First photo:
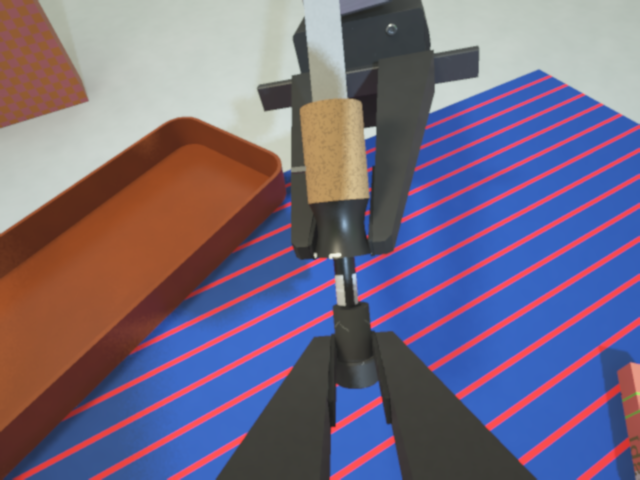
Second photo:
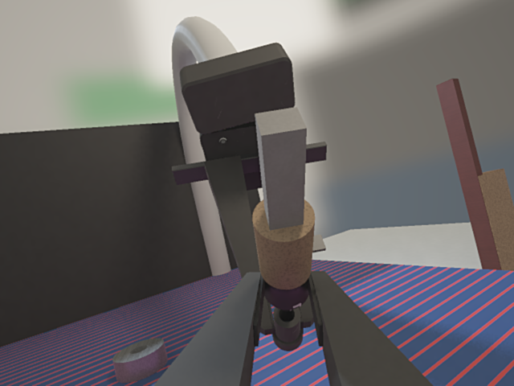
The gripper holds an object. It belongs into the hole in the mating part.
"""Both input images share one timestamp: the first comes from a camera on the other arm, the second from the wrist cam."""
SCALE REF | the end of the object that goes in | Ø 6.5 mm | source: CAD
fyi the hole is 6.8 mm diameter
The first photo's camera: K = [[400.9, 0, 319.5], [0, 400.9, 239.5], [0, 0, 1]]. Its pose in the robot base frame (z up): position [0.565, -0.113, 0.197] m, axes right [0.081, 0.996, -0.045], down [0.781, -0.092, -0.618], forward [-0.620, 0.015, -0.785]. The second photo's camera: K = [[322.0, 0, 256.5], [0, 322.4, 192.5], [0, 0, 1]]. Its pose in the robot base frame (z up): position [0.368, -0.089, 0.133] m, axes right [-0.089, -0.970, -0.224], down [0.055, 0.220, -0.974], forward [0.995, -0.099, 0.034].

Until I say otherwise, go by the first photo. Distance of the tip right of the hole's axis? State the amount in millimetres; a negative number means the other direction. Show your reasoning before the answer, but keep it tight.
Tip at (347, 303), hole at (350, 305)
Gap along the axis ≈ 1.5 mm
Pushed straight in, it lands at (348, 308)
Its miss has a component of 2.6 px left
Scale that way ≈ 3.25 px/mm
Offset = 2.6 / 3.25 = 0.8 mm
=> -0.8

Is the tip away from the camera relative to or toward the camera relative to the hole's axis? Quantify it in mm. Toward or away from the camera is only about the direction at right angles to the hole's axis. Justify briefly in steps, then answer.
The first photo: tip at (347, 303), hole at (350, 305)
The second photo: tip at (286, 304), hole at (286, 314)
Let g be the gap along the axis, d the offset away from the first photo's camera, and s the offset to the right in the first photo
s ≈ -0.8 mm
In the first photo it looks 0.7 mm out along the axis: 0.97 g + 0.23 d = 0.7
In the second photo it looks 3.9 mm out along the axis: 0.39 g - 0.9 d - 0.17 s = 3.9
Solving: g = 1.6 mm, d = -3.5 mm
=> 3.5 mm toward

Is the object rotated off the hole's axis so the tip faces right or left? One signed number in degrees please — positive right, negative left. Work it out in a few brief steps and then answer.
Tip at (347, 303)
50 mm back along its center line: (333, 137)
If it were straight, that would be at (333, 137)
The difference has a component of 0.0 px left
At about 3.38 px/mm, that's 0.0 / 3.38 = 0.0 mm
Its back end leans asin(0.0 / 50) = 0° that way
=> 0

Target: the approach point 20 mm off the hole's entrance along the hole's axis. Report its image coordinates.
(345, 241)

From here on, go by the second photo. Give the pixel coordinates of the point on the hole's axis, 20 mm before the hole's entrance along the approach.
(285, 291)

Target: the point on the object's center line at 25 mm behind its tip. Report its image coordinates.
(285, 274)

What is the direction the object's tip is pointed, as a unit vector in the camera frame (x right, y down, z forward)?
[0.08, 0.69, 0.72]

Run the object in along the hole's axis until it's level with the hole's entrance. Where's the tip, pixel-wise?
(286, 305)
